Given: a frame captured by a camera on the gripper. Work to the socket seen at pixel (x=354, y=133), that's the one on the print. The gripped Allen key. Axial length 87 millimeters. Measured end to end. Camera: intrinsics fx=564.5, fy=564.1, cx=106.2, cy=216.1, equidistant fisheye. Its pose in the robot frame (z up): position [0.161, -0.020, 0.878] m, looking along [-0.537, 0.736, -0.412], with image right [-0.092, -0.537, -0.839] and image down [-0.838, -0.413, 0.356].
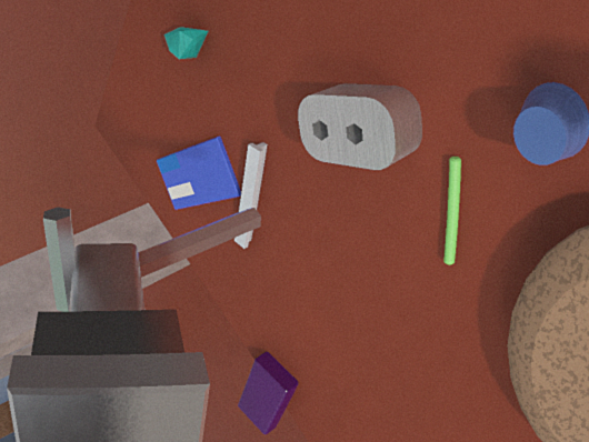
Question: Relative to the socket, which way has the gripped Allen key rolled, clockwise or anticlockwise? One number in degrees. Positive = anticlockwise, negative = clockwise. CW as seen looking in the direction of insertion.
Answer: -11
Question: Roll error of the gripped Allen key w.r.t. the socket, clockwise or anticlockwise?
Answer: Clockwise
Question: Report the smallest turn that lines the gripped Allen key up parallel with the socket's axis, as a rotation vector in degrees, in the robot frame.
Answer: [1, -4, 0]
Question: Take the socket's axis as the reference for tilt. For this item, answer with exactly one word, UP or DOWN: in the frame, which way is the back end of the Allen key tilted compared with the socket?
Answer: UP
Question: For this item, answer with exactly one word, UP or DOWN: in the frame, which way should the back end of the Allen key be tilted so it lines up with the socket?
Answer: DOWN
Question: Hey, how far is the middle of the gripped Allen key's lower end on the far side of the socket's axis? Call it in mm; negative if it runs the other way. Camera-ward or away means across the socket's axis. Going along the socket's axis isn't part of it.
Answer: +26.9
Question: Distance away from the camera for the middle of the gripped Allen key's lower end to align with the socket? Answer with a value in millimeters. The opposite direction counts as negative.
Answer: -26.9
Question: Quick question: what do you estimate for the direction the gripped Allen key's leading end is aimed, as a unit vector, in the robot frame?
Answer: [-0.06, -0.02, -1.00]
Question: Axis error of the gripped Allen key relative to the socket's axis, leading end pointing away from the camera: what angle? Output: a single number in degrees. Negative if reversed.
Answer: +2
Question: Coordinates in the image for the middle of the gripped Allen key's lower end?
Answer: (254, 217)
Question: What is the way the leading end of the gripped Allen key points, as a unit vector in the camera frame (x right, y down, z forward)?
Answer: [0.85, -0.30, 0.43]
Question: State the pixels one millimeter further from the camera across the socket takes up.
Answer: 1.9
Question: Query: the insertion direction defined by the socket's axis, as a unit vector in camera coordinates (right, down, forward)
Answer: [0.84, -0.36, 0.41]
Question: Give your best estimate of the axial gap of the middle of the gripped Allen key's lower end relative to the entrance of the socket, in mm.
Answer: 44.8 mm
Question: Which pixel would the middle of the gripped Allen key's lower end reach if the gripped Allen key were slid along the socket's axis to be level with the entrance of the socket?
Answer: (325, 180)
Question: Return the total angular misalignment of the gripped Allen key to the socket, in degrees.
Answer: 4°
